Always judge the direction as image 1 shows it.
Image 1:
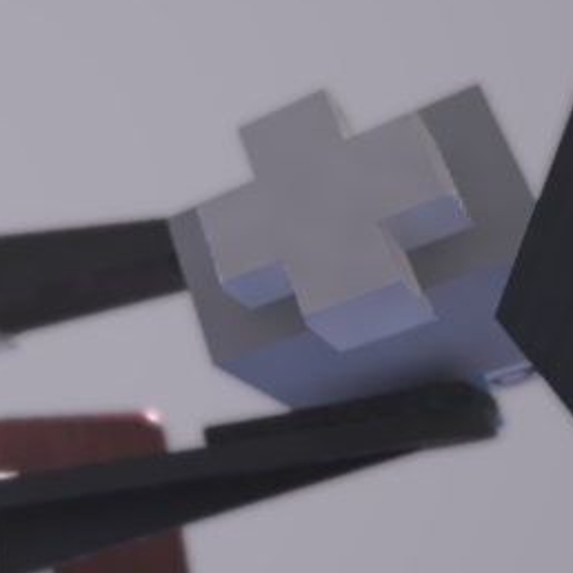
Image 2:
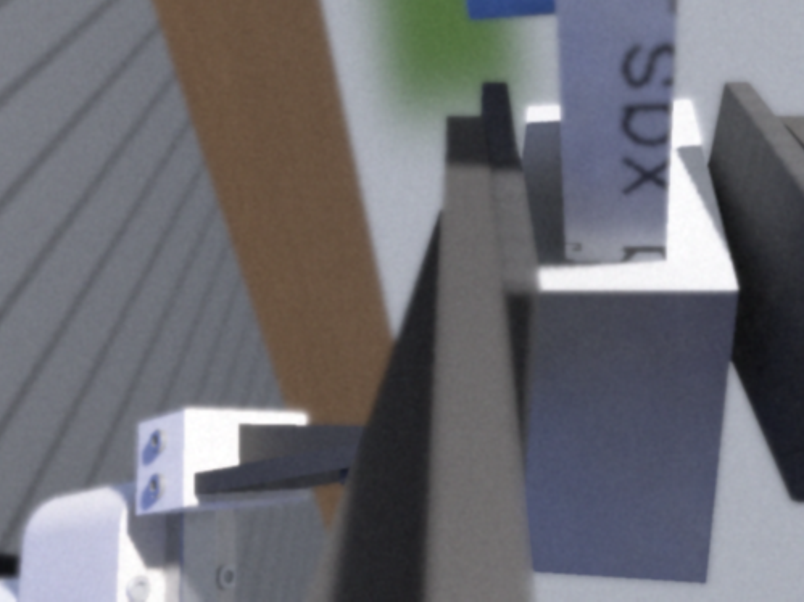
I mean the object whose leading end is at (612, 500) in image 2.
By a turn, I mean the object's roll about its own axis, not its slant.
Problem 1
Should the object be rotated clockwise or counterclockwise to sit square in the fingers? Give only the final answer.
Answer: Clockwise
